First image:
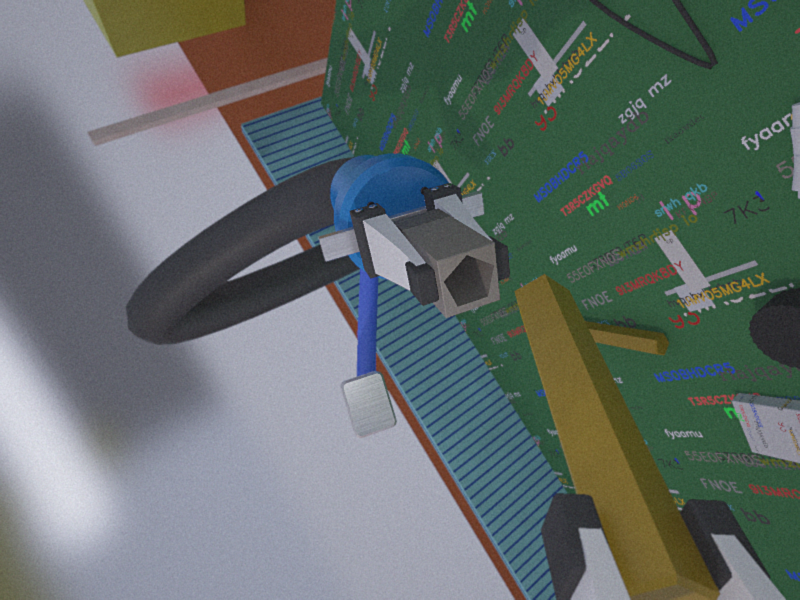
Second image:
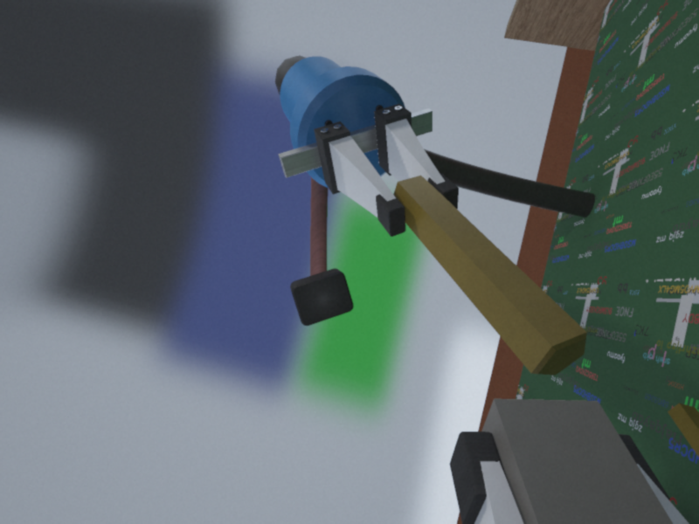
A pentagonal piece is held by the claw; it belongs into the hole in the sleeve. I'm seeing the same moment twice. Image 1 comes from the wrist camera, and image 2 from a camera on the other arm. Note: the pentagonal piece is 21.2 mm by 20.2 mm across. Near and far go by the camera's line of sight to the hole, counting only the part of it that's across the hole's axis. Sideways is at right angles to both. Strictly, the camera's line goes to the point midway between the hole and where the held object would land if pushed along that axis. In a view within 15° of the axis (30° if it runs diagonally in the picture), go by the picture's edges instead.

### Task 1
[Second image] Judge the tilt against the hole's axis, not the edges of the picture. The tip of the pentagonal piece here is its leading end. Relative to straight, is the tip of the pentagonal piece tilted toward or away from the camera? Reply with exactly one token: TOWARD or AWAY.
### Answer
AWAY
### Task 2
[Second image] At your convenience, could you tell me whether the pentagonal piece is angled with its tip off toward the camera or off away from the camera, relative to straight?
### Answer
Away
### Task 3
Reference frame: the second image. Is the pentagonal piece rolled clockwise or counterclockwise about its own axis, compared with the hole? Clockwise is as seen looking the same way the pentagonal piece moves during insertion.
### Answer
clockwise
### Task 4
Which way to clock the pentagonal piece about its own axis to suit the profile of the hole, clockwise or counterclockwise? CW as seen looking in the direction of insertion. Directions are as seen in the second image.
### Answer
counterclockwise
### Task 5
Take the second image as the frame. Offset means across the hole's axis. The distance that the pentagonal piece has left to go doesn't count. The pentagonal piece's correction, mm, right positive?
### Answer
-18 mm
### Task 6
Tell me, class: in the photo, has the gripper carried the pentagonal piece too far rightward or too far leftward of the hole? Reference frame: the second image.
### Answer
It has carried it too far rightward.
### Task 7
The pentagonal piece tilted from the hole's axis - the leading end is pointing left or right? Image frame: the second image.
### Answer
right
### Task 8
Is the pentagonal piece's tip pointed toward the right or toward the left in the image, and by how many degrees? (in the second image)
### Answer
Toward the right, 14.2°
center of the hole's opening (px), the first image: [470, 281]
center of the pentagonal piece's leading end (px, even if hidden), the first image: [540, 296]
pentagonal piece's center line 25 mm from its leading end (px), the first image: [555, 336]
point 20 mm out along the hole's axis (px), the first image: [492, 300]
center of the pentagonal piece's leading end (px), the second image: [563, 358]
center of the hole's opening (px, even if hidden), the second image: [529, 430]
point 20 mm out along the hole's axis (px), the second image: [505, 373]
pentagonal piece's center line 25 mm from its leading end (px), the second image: [513, 305]
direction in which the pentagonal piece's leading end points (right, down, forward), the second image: [0.35, 0.61, -0.71]
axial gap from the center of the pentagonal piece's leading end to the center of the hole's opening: 2.3 cm
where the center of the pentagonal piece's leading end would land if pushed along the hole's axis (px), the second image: [602, 424]
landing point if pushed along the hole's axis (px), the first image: [510, 275]
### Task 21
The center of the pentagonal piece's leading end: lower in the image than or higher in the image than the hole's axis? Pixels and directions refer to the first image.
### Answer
higher
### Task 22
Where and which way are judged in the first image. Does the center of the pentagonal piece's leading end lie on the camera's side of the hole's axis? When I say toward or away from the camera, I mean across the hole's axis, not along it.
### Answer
no
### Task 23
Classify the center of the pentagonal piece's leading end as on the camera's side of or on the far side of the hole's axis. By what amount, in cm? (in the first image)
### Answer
1.5 cm to the far side
